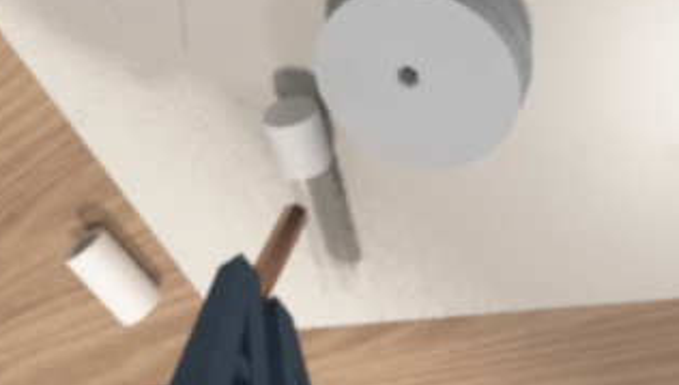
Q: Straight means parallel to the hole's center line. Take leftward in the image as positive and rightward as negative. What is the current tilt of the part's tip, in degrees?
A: 4°
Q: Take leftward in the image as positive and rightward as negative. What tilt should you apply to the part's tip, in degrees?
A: -4°
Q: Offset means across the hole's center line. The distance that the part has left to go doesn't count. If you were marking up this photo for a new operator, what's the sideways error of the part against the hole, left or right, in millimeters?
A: Left, 4 mm
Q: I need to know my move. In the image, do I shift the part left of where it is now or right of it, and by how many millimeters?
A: Right of it, 4 mm
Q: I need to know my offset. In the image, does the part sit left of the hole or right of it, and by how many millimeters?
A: Left of it, 4 mm
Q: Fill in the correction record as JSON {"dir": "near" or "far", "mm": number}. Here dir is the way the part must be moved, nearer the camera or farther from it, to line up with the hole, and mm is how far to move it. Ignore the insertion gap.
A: {"dir": "far", "mm": 2}
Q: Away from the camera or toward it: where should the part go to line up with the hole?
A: Away from it
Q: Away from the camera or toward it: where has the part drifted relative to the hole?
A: Toward it
